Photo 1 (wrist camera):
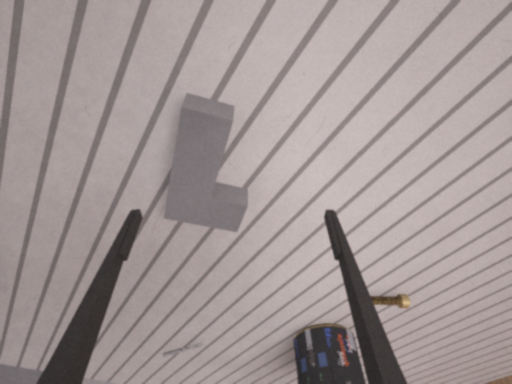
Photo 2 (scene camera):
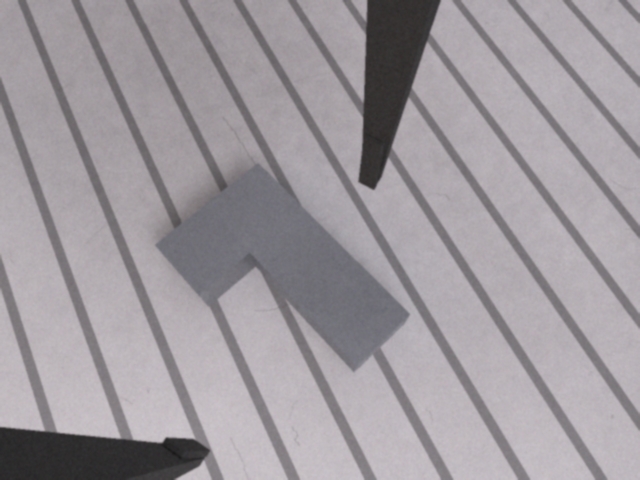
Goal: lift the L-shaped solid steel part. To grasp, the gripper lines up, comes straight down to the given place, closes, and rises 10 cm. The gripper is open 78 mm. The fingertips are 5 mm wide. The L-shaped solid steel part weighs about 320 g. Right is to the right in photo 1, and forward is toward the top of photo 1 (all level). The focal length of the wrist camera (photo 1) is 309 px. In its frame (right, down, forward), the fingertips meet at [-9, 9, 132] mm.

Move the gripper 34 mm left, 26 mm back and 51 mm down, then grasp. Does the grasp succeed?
Yes

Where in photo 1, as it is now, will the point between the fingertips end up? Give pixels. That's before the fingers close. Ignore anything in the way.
[182, 183]

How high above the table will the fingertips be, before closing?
7 mm
